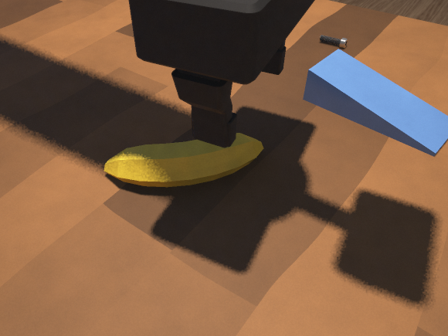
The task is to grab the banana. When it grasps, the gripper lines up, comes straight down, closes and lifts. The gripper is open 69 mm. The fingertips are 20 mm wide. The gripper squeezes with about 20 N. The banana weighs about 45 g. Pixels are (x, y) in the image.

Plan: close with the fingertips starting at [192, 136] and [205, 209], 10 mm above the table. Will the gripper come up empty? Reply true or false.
false
